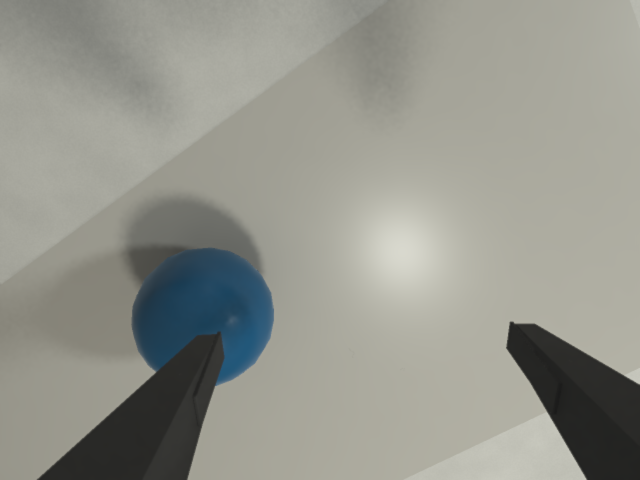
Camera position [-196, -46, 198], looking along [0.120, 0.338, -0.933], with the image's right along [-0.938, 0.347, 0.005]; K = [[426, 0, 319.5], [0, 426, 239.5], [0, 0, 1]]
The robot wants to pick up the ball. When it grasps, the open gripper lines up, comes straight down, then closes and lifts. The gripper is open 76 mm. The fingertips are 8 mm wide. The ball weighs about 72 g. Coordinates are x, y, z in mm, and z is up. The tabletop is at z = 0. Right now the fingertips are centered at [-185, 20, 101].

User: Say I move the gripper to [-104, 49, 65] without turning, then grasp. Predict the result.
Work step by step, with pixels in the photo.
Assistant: Open fingertips: [86, 408] and [278, 402]
Their height above the table: 65 mm
Way in: clear.
Between the pads: nothing. They close 8 mm short of it.
Answer: The fingers miss it, and close on air.

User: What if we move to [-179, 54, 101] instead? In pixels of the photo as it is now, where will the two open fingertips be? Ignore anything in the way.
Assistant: [252, 439] and [510, 431]

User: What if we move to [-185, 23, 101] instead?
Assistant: [227, 352] and [509, 342]
